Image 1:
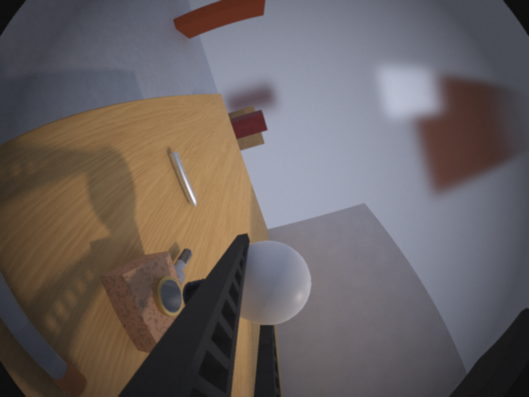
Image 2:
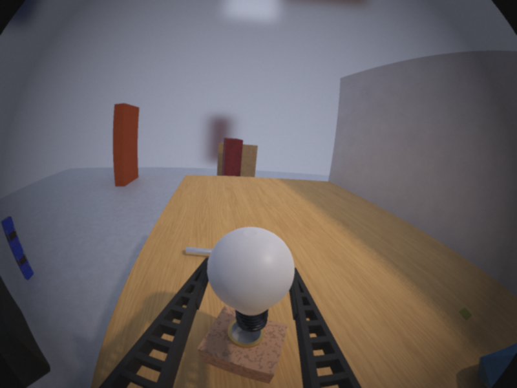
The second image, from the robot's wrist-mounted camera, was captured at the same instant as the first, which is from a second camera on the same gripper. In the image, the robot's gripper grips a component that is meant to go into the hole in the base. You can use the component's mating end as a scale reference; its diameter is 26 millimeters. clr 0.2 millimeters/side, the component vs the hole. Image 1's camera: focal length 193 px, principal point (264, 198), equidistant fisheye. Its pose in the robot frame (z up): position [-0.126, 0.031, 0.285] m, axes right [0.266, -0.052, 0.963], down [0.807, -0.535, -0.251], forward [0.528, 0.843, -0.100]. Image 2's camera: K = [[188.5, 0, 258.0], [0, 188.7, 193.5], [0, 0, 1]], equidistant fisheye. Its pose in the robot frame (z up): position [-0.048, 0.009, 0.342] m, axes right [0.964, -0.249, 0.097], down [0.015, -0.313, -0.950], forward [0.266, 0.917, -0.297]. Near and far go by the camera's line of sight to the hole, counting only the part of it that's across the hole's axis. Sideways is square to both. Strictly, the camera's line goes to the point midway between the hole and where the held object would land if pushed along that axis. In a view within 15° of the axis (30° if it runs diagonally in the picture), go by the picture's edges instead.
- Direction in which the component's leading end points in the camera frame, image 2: [-0.01, 0.95, 0.30]
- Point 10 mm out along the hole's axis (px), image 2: (246, 325)
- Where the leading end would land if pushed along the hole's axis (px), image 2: (250, 330)
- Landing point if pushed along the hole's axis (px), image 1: (174, 298)
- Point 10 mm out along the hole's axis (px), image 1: (182, 295)
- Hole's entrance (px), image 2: (246, 330)
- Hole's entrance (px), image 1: (171, 296)

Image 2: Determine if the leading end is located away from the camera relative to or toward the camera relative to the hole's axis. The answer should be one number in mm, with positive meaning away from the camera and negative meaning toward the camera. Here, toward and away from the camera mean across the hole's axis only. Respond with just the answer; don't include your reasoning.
+1

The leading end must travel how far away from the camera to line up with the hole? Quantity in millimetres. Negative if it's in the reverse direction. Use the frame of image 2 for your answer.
-1
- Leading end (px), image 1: (192, 297)

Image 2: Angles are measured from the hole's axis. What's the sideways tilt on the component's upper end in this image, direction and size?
Left, 5°
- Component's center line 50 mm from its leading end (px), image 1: (255, 285)
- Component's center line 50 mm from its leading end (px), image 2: (250, 279)
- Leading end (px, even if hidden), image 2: (251, 320)

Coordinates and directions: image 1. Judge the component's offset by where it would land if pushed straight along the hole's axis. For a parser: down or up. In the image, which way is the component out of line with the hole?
down

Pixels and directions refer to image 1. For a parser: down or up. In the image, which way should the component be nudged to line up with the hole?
up
